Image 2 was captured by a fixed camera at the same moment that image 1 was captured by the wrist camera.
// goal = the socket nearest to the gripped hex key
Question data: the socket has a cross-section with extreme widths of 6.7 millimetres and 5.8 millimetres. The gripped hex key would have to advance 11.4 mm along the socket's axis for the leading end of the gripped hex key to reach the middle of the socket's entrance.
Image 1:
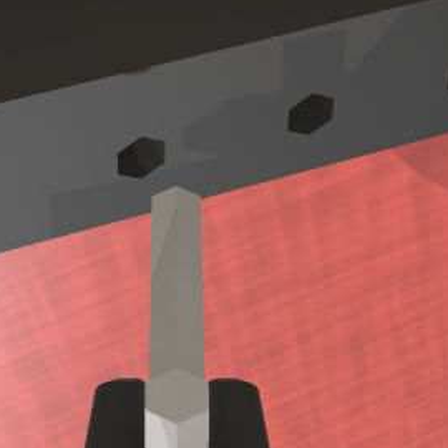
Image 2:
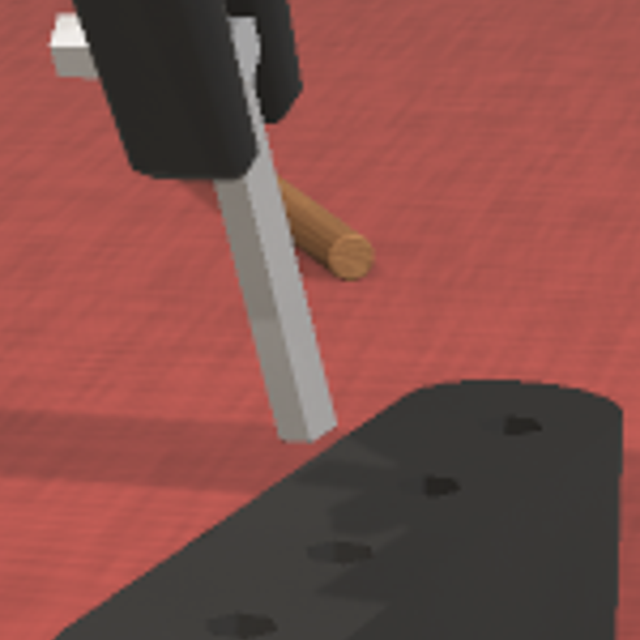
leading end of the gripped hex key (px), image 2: (306, 426)
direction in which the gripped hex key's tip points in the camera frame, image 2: [0.21, 0.80, 0.57]
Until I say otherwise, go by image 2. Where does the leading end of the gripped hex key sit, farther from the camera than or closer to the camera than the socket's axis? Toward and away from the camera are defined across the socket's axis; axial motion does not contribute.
farther
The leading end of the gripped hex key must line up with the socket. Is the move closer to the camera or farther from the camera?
closer
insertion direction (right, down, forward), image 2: [0.00, 0.95, 0.30]
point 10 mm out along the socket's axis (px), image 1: (172, 216)
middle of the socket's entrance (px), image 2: (339, 552)
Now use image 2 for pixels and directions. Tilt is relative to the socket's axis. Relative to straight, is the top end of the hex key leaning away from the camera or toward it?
It leans 18 degrees toward the camera.
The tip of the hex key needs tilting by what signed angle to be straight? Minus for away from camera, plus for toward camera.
+18°
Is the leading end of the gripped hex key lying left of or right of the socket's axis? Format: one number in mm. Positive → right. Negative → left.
-3.0
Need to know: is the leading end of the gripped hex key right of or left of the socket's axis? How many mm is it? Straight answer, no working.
3.0 mm left
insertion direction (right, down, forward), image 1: [-0.35, -0.63, 0.70]
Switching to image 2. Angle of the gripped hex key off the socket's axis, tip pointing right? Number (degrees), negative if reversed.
12
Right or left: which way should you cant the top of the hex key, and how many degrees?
Right, 12 degrees
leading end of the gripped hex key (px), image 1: (176, 204)
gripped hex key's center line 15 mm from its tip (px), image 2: (272, 288)
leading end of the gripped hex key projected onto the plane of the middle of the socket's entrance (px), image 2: (305, 548)
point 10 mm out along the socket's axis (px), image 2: (340, 445)
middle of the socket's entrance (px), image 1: (141, 158)
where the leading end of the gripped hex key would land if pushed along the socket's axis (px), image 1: (140, 137)
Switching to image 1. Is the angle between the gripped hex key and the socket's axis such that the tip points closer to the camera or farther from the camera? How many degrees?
11° farther
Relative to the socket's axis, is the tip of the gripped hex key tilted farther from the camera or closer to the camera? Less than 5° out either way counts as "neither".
farther
